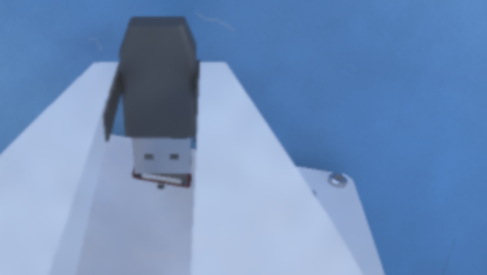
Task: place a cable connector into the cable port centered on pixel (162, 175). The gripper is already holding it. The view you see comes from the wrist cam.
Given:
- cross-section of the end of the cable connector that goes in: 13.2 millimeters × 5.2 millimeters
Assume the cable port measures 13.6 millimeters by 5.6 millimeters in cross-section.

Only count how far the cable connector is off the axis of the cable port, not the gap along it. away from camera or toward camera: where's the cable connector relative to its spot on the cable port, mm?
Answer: toward camera, 14 mm
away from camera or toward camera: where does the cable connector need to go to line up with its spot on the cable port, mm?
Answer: away from camera, 14 mm
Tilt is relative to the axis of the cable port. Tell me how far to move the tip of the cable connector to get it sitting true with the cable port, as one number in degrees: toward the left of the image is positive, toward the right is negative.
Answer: 11°
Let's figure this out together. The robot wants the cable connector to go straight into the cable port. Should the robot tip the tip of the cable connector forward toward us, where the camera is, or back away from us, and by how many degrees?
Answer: Forward toward us, 3 degrees.
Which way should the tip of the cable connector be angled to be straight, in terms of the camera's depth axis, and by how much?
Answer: Toward the camera, 3°
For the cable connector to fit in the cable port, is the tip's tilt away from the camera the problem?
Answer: Yes
